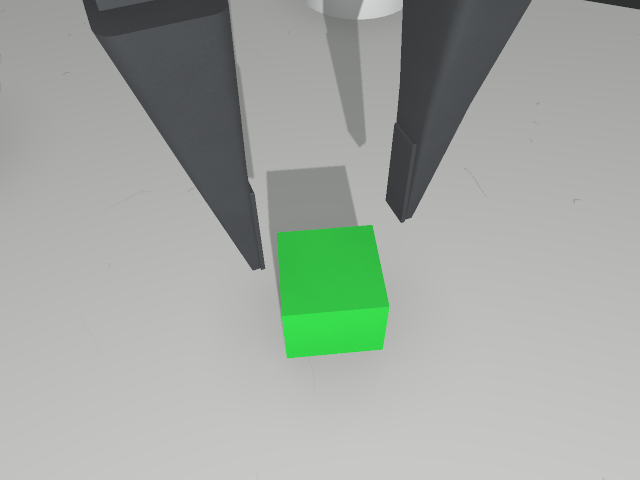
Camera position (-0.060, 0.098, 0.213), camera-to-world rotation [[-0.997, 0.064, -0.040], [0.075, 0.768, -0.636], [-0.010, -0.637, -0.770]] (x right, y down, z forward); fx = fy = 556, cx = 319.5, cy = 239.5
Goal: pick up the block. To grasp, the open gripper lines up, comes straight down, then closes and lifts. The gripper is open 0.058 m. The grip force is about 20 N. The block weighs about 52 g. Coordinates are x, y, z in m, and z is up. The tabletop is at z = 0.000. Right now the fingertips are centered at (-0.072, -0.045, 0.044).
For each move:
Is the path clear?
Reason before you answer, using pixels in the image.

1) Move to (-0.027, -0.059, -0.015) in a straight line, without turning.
Path of the gripper's tip: (328, 233) to (234, 294)
Height above the table: 0.044 m to -0.015 m
After 0.013 m, a finger hits the block at (372, 225).
Answer: No
